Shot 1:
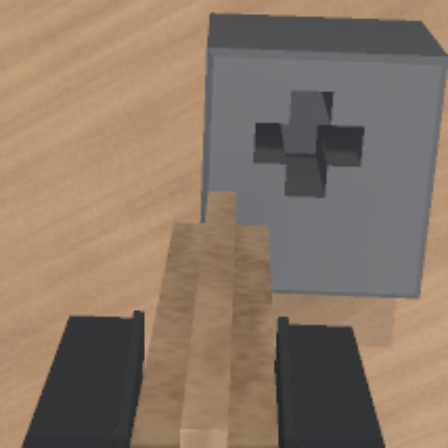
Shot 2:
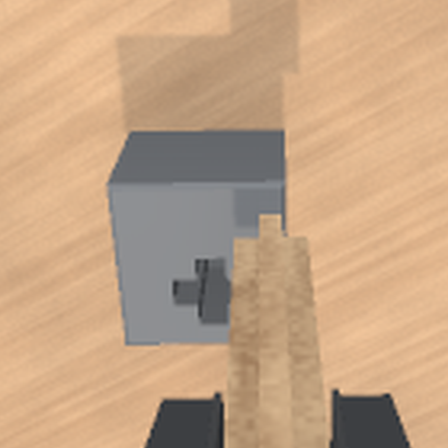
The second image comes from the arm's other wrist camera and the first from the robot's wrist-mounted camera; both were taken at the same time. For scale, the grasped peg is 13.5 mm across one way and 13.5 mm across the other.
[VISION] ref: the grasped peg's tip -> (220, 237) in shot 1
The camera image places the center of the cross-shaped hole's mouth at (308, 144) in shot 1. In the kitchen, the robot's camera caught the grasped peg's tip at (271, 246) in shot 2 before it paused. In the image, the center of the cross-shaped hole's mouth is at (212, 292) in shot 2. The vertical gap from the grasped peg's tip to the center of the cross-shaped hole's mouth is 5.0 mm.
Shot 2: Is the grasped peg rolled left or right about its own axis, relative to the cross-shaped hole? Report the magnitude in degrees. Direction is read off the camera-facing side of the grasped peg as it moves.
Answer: 0.0°
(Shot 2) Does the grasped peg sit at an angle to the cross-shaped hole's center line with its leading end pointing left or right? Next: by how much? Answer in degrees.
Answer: Left, 1.0°
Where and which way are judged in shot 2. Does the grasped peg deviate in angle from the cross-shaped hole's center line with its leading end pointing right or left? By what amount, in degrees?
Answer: Left, 1.0°
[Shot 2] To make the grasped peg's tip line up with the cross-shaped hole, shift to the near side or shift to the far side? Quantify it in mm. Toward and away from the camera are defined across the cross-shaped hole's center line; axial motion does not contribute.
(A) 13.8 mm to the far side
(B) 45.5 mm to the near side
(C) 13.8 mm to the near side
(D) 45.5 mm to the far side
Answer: A
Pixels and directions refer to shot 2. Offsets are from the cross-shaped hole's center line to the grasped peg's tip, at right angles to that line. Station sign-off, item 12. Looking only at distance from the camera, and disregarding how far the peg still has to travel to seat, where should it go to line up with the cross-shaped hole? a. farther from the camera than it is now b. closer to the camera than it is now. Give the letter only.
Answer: a
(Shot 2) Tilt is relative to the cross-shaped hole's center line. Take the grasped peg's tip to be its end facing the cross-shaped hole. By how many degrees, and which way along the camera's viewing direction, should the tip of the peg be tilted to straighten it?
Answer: 2.1° away from the camera
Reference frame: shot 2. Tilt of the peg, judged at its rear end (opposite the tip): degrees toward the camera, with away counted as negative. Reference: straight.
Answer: -2.1°
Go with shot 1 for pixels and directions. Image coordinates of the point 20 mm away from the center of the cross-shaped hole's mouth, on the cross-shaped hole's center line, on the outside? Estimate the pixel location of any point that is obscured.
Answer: (316, 186)
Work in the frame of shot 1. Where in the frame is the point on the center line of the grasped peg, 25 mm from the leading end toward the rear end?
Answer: (216, 295)
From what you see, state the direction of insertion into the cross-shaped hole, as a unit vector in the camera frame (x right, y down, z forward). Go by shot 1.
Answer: [0.03, -0.44, 0.90]
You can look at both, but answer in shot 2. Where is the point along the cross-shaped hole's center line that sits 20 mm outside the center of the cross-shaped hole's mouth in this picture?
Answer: (204, 351)
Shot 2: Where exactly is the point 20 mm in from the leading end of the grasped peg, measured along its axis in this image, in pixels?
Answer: (272, 308)
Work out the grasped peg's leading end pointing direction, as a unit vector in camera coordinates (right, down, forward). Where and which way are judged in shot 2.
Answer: [-0.03, -0.48, 0.88]
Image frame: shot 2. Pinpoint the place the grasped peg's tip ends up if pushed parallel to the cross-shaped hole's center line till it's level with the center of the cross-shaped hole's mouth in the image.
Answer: (271, 234)
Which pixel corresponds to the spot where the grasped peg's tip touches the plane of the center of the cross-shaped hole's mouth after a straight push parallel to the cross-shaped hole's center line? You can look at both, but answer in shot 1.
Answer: (220, 226)
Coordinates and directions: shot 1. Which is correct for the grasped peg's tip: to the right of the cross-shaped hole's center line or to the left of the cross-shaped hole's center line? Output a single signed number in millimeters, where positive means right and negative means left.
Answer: -13.4
